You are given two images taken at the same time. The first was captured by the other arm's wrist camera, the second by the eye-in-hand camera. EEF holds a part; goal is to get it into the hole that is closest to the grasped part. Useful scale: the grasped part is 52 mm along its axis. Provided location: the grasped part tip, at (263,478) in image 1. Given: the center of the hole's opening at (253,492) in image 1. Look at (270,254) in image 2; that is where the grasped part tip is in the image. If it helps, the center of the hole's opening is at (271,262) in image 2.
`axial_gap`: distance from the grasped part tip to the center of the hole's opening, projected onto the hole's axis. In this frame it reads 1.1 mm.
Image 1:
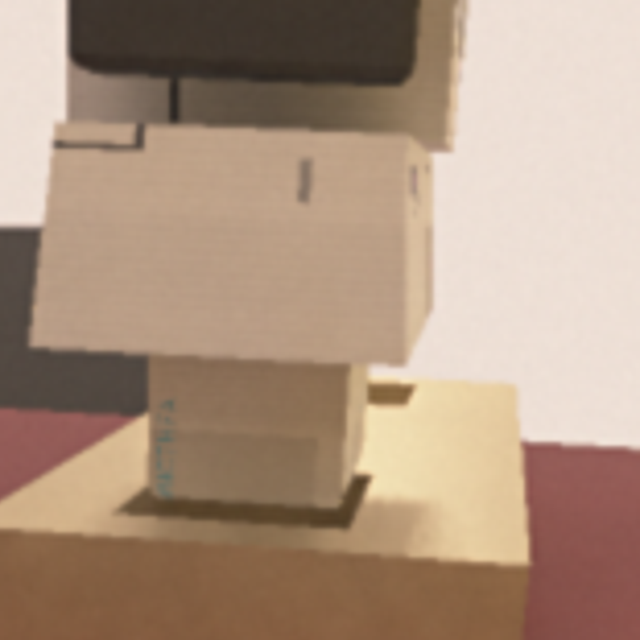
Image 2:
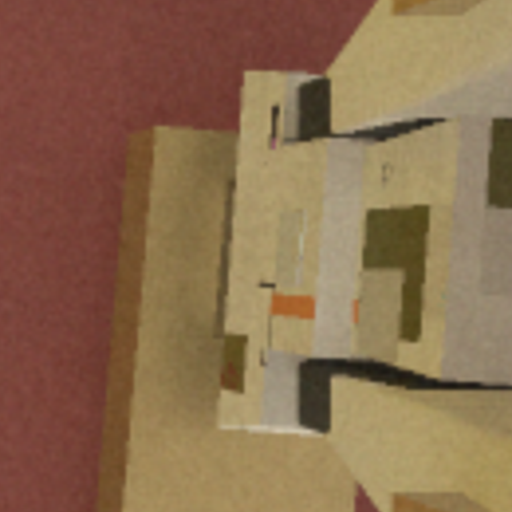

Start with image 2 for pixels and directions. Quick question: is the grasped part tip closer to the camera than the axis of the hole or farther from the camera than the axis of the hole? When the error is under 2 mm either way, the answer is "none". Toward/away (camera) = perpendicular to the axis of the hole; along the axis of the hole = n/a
none
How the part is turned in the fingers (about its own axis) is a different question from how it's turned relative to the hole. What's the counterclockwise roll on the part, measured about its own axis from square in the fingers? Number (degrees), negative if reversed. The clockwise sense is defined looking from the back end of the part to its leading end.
-4
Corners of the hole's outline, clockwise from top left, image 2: (227,179), (330,187), (316,345), (213,336)
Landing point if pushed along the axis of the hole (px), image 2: (267,254)
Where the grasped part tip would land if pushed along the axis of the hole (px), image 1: (262,495)
